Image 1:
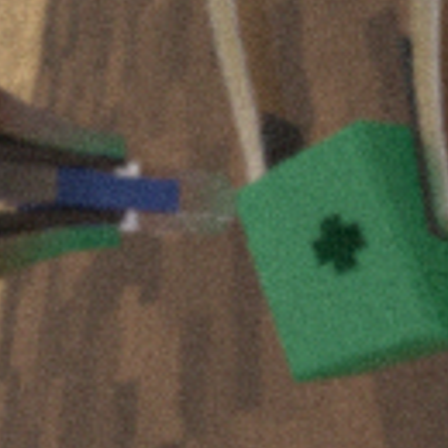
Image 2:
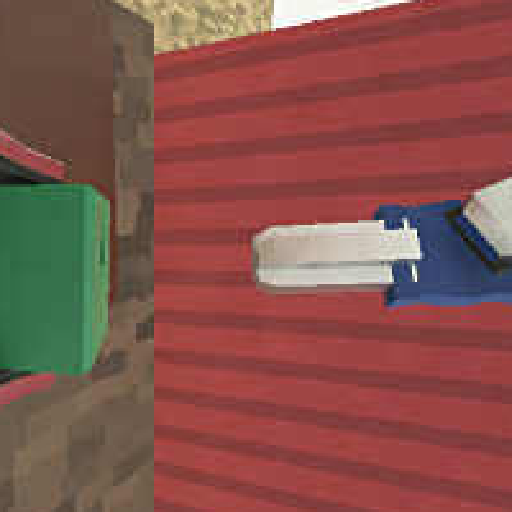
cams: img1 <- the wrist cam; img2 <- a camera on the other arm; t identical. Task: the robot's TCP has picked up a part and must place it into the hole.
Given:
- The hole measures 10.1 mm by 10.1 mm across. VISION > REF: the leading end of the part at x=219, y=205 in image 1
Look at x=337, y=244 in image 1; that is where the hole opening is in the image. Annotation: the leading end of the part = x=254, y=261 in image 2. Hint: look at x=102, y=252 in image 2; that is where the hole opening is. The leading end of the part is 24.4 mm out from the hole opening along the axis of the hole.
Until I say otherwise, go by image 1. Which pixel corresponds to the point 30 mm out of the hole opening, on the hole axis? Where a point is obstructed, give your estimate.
x=212, y=243

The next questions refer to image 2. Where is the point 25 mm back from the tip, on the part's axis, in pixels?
x=442, y=253

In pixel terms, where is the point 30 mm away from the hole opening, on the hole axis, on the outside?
x=285, y=253

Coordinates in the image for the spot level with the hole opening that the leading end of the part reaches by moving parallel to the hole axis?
x=99, y=259

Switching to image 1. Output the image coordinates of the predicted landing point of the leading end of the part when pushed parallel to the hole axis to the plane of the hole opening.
x=318, y=208

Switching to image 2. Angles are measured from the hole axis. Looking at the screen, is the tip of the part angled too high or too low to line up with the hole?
Too low

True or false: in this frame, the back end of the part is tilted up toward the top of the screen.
True

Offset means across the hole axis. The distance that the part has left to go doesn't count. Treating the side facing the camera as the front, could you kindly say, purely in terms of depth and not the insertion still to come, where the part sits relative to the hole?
In front of it

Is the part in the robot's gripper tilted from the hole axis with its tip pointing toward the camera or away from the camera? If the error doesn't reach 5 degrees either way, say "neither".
neither

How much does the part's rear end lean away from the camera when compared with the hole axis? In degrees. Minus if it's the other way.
-1

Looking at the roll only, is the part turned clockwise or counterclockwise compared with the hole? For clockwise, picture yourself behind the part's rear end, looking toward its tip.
clockwise

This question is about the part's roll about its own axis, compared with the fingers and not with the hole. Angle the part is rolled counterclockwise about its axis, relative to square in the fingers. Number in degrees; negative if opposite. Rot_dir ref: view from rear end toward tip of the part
4

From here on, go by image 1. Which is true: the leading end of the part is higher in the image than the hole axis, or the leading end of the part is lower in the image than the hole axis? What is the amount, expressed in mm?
higher, 6.1 mm

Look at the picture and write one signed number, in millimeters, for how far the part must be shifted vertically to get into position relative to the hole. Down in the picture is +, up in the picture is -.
+6.1 mm
